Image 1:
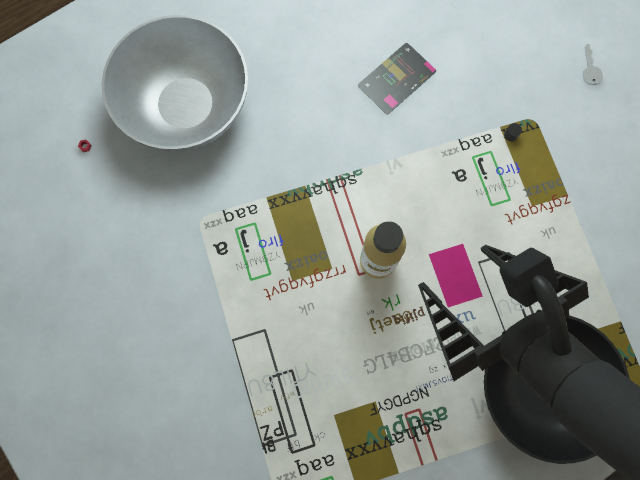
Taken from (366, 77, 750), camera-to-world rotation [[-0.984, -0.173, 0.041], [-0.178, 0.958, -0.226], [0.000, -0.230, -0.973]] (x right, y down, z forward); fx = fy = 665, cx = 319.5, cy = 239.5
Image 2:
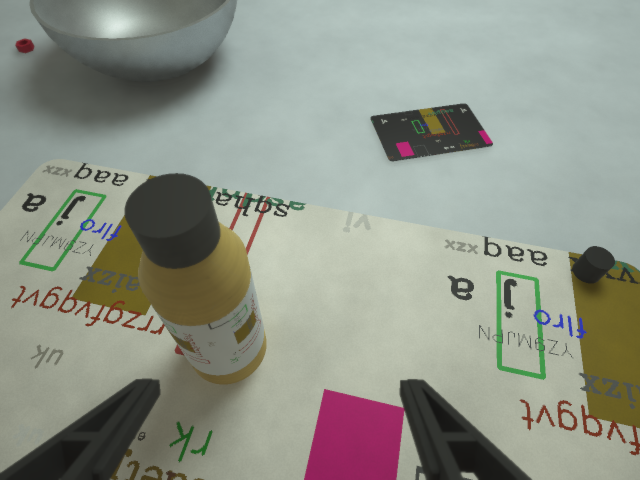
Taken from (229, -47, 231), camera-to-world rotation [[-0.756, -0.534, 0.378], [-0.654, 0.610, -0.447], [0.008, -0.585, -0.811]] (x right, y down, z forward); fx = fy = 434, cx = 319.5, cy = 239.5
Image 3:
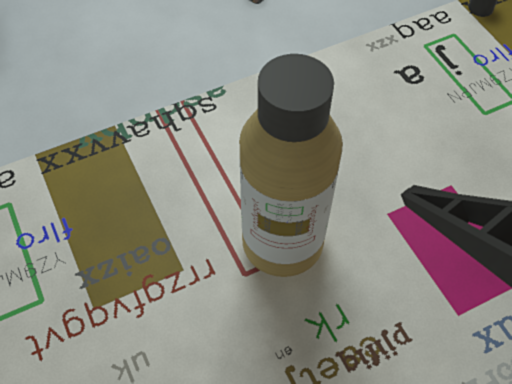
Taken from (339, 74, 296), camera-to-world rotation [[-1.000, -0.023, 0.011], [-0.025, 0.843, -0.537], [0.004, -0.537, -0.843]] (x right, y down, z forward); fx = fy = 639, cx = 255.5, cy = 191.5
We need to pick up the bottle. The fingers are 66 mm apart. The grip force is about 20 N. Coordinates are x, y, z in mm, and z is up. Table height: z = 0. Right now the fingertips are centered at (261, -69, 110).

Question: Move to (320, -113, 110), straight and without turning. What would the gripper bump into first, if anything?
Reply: The bottle

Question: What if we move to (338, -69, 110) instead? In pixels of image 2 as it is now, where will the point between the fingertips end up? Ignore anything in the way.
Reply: (119, 238)

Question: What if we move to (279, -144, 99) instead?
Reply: (382, 218)

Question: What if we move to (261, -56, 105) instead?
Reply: (248, 428)
